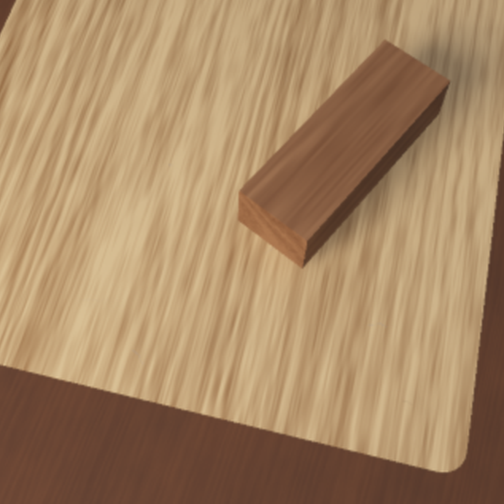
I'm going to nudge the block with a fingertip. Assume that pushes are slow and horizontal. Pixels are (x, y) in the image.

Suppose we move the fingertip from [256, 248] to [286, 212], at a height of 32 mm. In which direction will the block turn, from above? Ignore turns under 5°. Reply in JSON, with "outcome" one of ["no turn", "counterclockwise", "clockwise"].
{"outcome": "no turn"}
